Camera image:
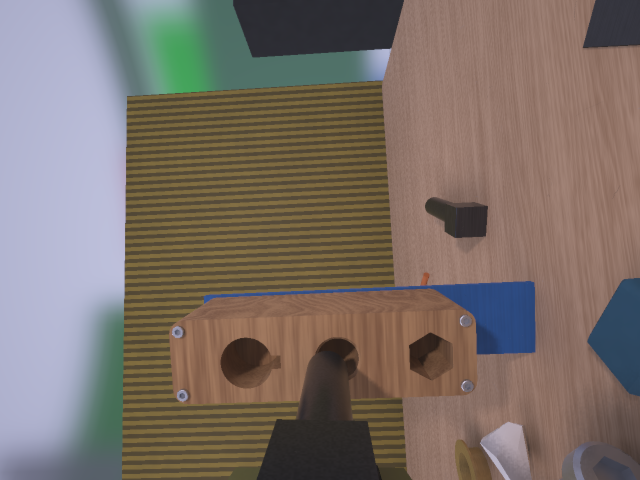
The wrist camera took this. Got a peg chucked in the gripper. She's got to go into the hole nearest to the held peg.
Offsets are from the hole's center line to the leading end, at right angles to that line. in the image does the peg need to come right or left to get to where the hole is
right
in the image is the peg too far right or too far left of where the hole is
too far left
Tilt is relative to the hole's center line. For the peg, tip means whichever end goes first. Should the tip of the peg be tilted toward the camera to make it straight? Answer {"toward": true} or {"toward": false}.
{"toward": true}
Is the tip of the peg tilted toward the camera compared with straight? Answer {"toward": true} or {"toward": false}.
{"toward": false}
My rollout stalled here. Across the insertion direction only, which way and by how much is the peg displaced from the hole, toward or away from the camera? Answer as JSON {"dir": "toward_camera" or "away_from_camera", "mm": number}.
{"dir": "away_from_camera", "mm": 4.5}
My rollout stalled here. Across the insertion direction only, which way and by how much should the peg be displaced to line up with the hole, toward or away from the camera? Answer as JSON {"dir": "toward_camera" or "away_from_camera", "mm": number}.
{"dir": "toward_camera", "mm": 4.5}
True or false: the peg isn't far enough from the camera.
False
